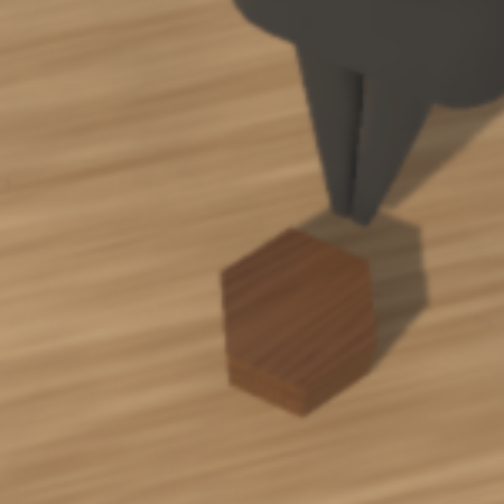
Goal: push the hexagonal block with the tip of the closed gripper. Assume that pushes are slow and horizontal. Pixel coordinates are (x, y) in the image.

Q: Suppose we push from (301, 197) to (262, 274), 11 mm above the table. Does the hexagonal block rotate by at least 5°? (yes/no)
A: yes
